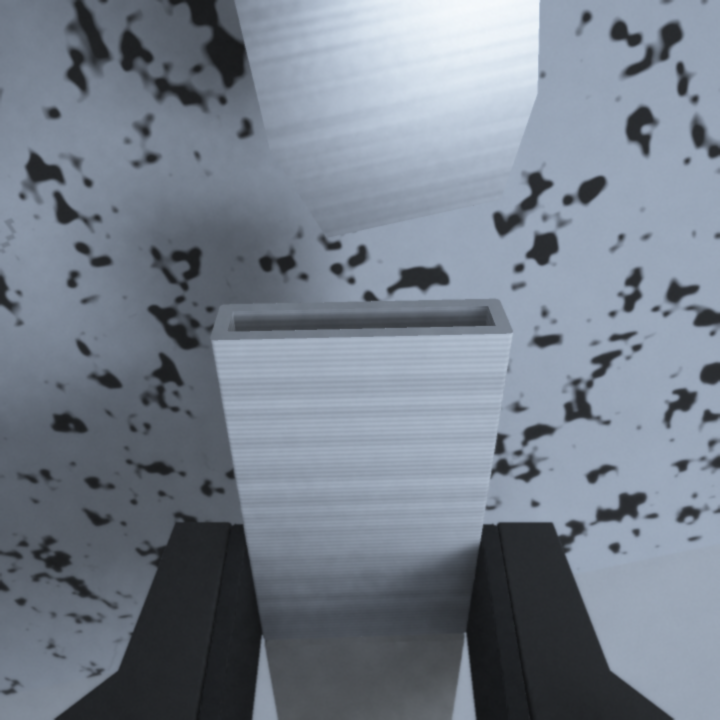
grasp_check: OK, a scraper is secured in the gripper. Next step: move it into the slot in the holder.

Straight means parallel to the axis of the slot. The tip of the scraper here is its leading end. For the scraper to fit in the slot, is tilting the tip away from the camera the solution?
No

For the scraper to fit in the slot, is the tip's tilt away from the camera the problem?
Yes

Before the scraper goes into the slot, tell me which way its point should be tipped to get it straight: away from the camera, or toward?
Toward

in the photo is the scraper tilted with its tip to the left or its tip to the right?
right

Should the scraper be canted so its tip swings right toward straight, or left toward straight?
Left

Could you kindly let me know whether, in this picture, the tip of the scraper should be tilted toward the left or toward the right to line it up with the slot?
The tip should be tilted toward the left.

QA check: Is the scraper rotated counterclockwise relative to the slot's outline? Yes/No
Yes

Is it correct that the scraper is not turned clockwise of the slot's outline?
Yes

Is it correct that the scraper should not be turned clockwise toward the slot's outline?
No

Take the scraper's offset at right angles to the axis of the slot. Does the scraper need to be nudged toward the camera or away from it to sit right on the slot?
Toward it

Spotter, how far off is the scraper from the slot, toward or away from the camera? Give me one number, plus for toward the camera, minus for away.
-4.4 mm

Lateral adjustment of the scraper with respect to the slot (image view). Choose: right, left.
Left

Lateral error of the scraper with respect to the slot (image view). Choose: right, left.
Right
